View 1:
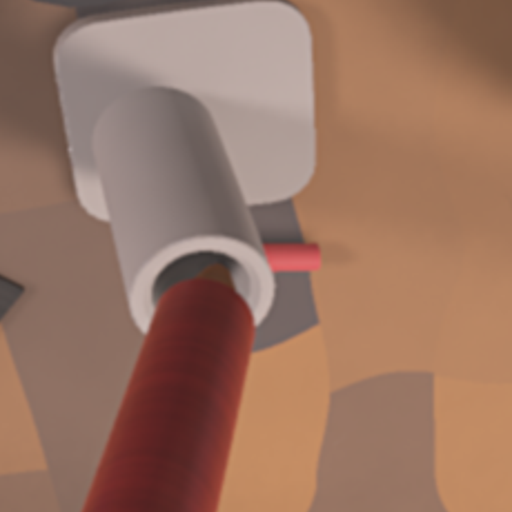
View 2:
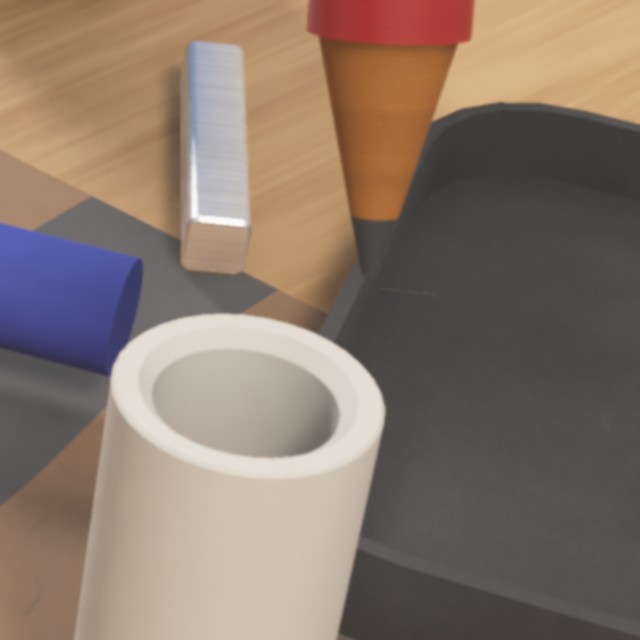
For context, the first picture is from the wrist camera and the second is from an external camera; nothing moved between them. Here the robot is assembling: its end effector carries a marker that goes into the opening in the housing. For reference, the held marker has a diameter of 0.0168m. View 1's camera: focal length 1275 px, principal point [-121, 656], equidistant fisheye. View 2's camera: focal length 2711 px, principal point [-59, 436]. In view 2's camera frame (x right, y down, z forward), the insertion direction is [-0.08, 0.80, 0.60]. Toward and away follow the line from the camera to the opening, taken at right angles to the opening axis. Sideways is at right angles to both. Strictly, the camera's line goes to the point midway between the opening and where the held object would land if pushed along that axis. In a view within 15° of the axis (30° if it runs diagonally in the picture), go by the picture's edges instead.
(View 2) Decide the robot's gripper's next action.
Swing the marker's rear end 7° to the right and 21° toward the viewer, pivoting on its leading end. Shift the marker 10.1 mm to the left and 11.5 mm toward the viewer. Then slide it straight in.
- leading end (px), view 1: [221, 262]
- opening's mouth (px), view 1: [202, 296]
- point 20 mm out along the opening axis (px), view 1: [222, 364]
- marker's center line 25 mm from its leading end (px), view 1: [204, 324]
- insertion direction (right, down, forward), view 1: [0.00, -0.81, 0.58]
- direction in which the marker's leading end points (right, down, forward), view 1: [0.33, -0.66, 0.68]
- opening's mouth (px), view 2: [248, 390]
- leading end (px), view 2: [369, 274]
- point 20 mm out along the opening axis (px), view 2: [277, 228]
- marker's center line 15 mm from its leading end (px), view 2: [380, 132]
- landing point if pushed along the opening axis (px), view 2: [354, 347]
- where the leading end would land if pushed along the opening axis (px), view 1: [211, 232]
